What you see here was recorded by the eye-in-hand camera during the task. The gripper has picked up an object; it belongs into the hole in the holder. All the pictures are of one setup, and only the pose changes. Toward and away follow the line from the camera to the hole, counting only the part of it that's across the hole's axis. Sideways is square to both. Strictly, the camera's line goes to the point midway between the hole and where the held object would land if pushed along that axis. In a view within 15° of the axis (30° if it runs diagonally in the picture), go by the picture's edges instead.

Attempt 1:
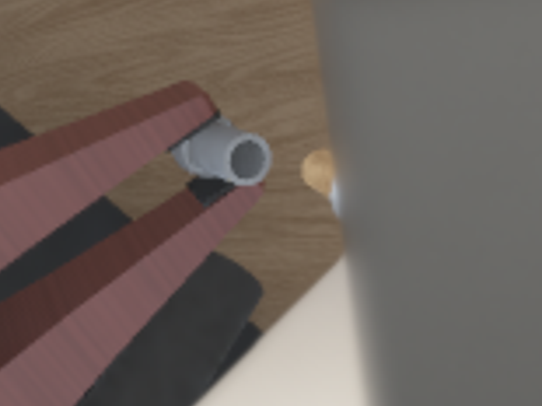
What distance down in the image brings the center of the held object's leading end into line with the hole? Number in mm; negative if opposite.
+3
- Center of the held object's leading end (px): (318, 168)
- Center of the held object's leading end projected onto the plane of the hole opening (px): (246, 142)

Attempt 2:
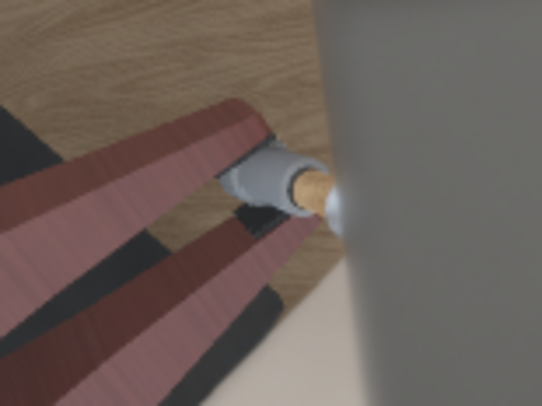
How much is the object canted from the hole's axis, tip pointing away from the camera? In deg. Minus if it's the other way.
0
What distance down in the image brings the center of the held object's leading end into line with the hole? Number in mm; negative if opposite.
0
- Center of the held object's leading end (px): (309, 189)
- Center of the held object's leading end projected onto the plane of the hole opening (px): (306, 187)

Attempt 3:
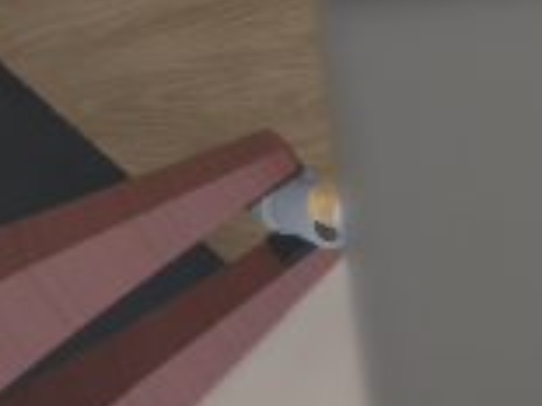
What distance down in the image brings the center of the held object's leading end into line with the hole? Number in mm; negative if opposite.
+2
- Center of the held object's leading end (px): (323, 201)
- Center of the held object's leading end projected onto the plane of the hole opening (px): (319, 200)

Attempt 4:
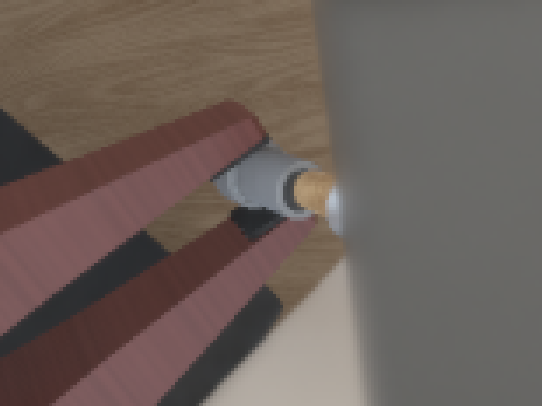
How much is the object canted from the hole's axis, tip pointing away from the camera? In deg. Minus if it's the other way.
0
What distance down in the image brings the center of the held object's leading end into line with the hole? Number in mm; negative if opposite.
+1
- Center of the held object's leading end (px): (310, 188)
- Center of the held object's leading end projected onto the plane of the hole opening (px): (307, 187)
